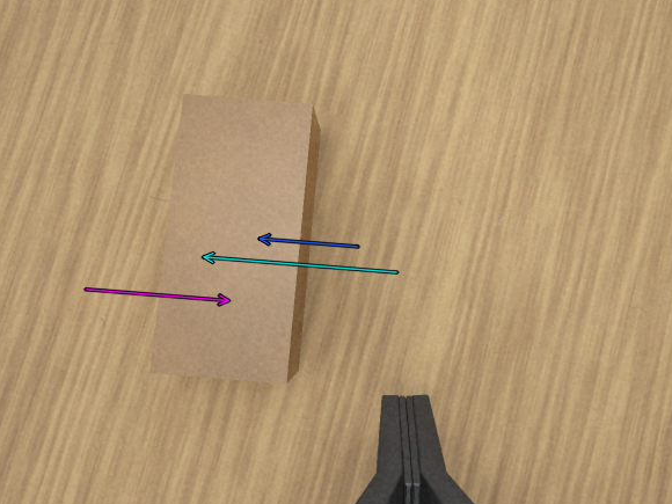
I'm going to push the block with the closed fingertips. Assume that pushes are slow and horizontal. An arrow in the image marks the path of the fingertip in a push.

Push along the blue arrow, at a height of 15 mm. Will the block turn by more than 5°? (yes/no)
no
